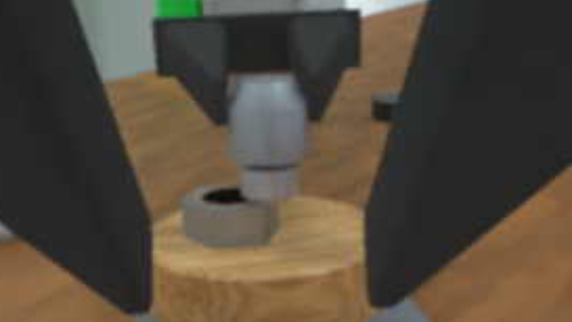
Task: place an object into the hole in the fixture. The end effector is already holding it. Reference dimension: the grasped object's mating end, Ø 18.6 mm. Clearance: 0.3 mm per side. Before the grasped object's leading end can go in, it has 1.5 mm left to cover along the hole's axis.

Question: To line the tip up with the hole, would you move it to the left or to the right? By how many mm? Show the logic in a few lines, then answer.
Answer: Tip at (270, 200), hole at (230, 195)
Gap along the axis ≈ 1.5 mm
Pushed straight in, it lands at (270, 204)
Its miss has a component of 39.5 px to the right
Scale that way ≈ 3.09 px/mm
Offset = 39.5 / 3.09 = 12.8 mm
So: left, 12.8 mm
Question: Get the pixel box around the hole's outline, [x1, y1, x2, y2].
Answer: [201, 187, 259, 204]
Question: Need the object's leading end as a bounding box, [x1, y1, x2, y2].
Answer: [249, 194, 290, 205]
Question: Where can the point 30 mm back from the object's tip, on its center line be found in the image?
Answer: (267, 103)
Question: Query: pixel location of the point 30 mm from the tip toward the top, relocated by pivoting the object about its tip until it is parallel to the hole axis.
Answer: (266, 103)
